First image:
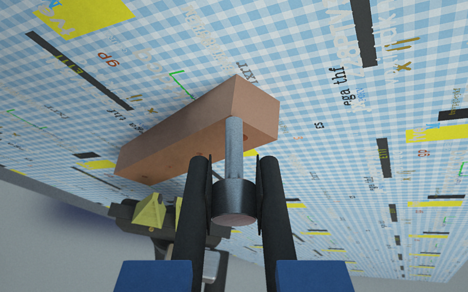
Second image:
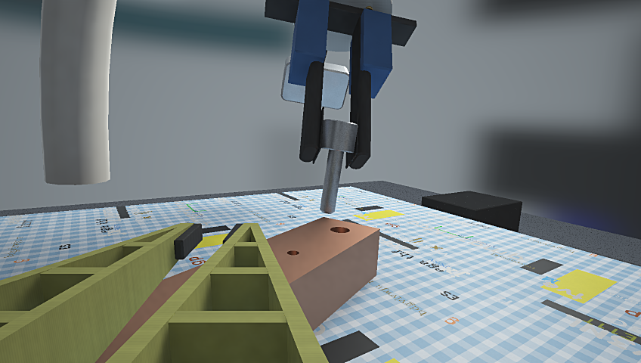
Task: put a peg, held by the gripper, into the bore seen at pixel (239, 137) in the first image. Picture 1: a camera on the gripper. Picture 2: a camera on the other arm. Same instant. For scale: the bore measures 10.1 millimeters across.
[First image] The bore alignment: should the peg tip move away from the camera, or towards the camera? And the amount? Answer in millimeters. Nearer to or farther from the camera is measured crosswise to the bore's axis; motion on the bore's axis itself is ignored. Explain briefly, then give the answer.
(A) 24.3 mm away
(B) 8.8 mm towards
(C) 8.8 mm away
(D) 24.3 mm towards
The first image: tip at (234, 119), bore at (239, 137)
The second image: tip at (326, 212), bore at (340, 229)
Let g be the gap along the axis, d the offset away from the first image's camera, and s the offset to the right in the first image
s ≈ -4.1 mm
In the first image it looks -8.9 mm out along the axis: 0.89 g + 0.45 d + 0.01 s = -8.9
In the second image it looks 9.3 mm out along the axis: 0.95 g - 0.3 d + 0.05 s = 9.3
Solving: g = 2.3 mm, d = -24.3 mm
Answer: A

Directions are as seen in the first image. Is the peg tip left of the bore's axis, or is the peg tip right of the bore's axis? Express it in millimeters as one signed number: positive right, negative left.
-4.1

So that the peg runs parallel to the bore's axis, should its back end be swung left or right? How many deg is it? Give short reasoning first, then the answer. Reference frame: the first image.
Tip at (234, 119)
50 mm back along its center line: (234, 215)
If it were straight, that would be at (220, 216)
The difference has a component of 12.8 px right
At about 2.29 px/mm, that's 12.8 / 2.29 = 5.6 mm
Its back end leans asin(5.6 / 50) = 6° that way, so its tip points left
Answer: Left, 6 deg
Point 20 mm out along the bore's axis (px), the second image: (342, 191)
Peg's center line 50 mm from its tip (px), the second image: (340, 126)
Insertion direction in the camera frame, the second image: [-0.04, 0.98, 0.17]
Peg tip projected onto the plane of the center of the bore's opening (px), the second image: (326, 216)
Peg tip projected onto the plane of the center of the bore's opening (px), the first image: (234, 114)

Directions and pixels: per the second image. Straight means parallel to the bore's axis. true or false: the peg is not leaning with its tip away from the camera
true
